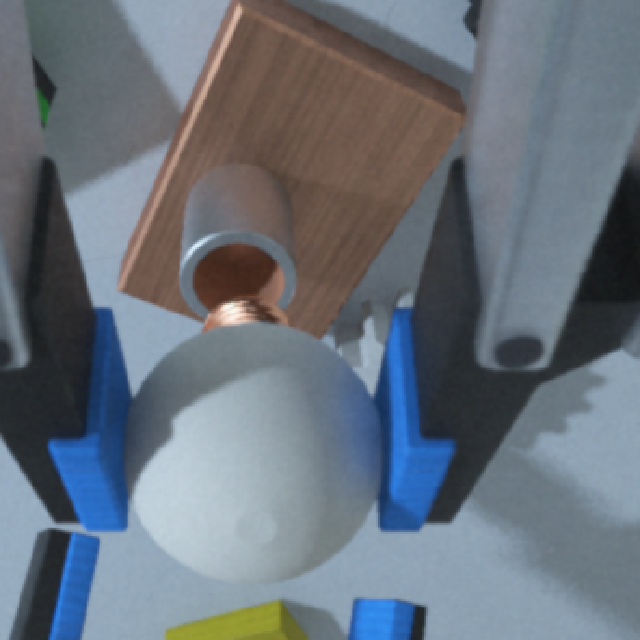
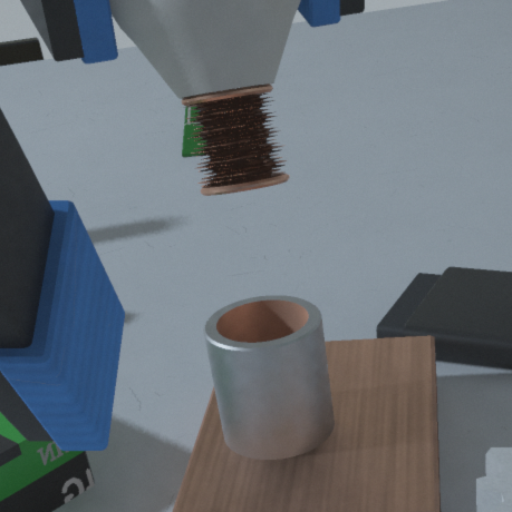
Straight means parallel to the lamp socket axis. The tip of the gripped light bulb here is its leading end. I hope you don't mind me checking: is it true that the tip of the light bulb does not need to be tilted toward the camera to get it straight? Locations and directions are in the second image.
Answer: Yes
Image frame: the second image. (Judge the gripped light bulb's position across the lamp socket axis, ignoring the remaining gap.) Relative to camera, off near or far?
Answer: Far
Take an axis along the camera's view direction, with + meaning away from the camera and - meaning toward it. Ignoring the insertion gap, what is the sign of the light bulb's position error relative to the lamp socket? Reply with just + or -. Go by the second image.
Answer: +
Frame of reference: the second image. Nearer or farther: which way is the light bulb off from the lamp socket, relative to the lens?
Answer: Farther
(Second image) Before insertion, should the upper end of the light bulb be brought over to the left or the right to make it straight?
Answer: right
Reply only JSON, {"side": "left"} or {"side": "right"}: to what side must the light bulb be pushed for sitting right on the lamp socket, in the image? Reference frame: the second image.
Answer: {"side": "left"}
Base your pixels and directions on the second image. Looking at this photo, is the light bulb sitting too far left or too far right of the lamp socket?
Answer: It's sitting too far right.
